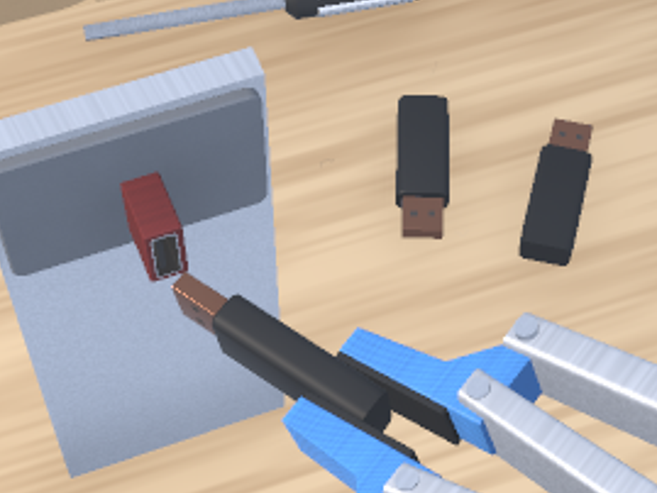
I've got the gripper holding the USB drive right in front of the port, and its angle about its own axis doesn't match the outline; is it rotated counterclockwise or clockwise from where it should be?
It's rotated 9° counterclockwise from where it should be.
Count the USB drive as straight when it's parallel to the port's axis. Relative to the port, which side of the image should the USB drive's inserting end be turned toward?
Right
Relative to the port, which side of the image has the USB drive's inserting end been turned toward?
Left
